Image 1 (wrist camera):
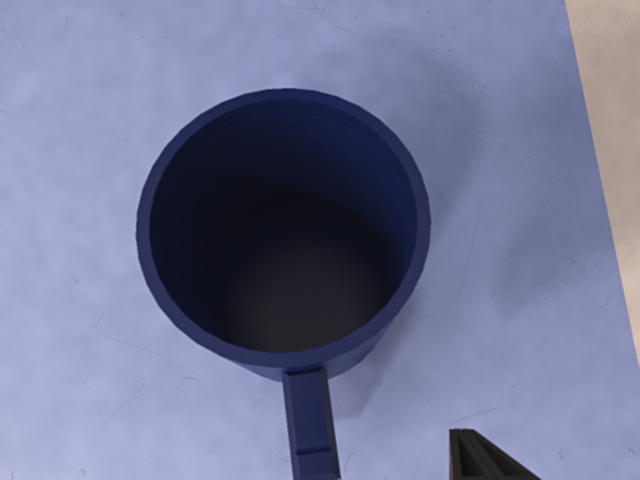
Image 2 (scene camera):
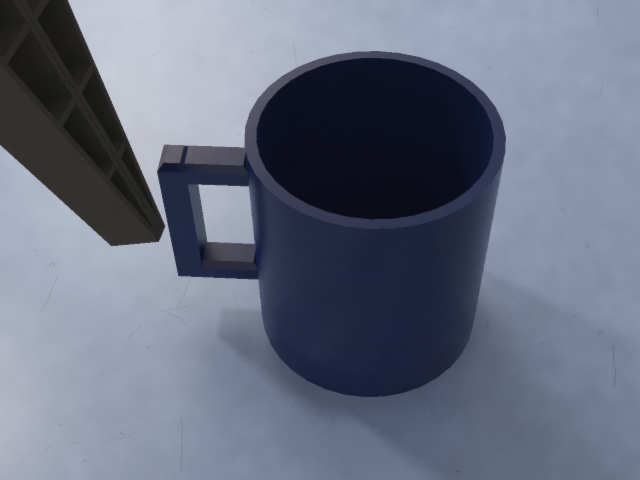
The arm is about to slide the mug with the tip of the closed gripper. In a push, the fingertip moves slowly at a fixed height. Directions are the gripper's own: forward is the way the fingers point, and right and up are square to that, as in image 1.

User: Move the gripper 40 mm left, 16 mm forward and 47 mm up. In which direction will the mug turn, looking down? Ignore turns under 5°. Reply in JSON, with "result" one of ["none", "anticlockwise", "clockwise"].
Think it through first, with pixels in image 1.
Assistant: The push goes from [461, 460] to [299, 265].
In image 1, it goes mostly up.
The center of mass is at [296, 281]. Projected to the push's height, it's at [288, 250].
The push's line passes through the center of mass.
Pushing up, through the center of mass, slides it with almost no turn.
Answer: {"result": "none"}
